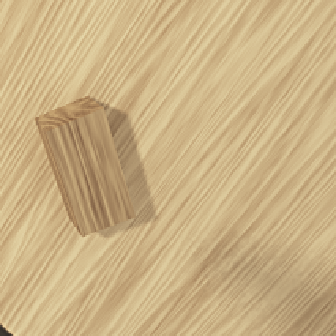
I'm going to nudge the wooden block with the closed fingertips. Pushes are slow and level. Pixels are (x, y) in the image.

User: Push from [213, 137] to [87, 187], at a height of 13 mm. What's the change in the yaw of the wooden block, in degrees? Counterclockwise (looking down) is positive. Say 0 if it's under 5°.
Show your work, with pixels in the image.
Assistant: In the image, it goes mostly left.
The center of mass is at [84, 167].
The push's line passes below the center of mass.
Pushing left, below the center of mass, turns it clockwise.
Answer: -40
